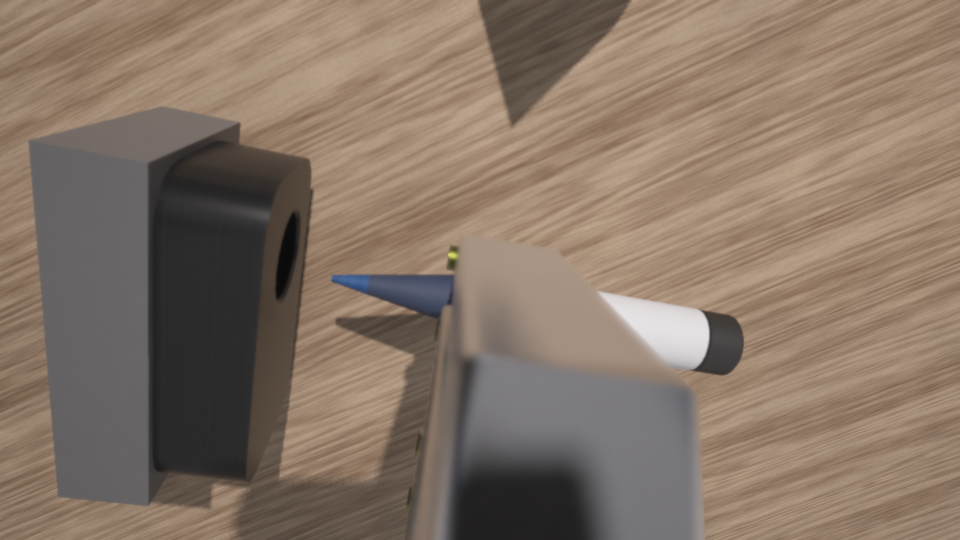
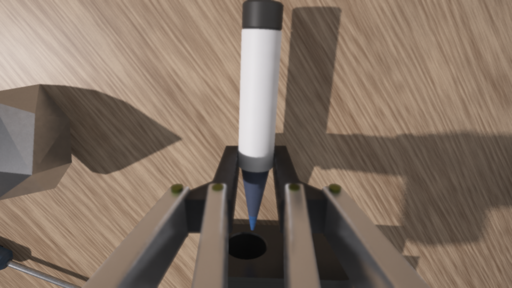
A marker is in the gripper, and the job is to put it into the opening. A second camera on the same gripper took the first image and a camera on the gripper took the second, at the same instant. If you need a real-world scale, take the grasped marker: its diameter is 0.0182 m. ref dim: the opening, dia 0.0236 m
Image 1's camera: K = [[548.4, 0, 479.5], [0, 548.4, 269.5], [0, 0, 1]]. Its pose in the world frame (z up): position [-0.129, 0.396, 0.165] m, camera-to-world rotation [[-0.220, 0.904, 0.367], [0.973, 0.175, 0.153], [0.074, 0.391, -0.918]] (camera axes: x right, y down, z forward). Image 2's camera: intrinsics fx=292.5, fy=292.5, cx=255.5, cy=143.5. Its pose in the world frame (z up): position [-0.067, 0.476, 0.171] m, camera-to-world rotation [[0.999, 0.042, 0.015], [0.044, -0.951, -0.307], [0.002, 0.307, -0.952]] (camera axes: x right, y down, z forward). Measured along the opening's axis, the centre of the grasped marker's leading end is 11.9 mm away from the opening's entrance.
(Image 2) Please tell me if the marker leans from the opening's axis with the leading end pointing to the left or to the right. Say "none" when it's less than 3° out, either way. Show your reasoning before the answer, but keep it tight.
Leading end at (252, 229)
50 mm back along its center line: (256, 144)
If it were straight, that would be at (256, 144)
The difference has a component of 0.0 px to the right
At about 1.96 px/mm, that's 0.0 / 1.96 = 0.0 mm
Its rear end leans asin(0.0 / 50) = 0° that way
Answer: none

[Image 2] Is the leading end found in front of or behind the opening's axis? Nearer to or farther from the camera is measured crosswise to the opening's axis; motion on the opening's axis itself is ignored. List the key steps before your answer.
Image 2: leading end at (252, 229), opening at (246, 244)
Image 1: leading end at (331, 278), opening at (288, 256)
Let g be the gap along the axis, d the offset away from image 2's camera, and s the offset to the right in image 2
s ≈ 3.3 mm
In image 2 it looks 8.3 mm out along the axis: 0.8 g + 0.6 d - 0.01 s = 8.3
In image 1 it looks 11.6 mm out along the axis: 0.98 g + 0.17 d + 0.07 s = 11.6
Solving: g = 12.0 mm, d = -2.1 mm
Answer: in front

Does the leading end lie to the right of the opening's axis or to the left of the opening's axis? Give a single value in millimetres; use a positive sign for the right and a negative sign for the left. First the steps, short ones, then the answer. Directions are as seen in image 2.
Leading end at (252, 229), opening at (246, 244)
Gap along the axis ≈ 11.9 mm
Pushed straight in, it lands at (251, 247)
Its miss has a component of 5.7 px to the right
Scale that way ≈ 1.73 px/mm
Offset = 5.7 / 1.73 = 3.3 mm
Answer: 3.3
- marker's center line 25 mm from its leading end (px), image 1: (424, 294)
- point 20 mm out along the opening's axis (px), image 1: (365, 269)
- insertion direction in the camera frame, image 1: [-0.97, -0.17, -0.15]
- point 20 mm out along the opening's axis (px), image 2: (247, 214)
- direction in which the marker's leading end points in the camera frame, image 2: [-0.04, 0.95, 0.31]
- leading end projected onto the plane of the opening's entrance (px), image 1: (285, 270)
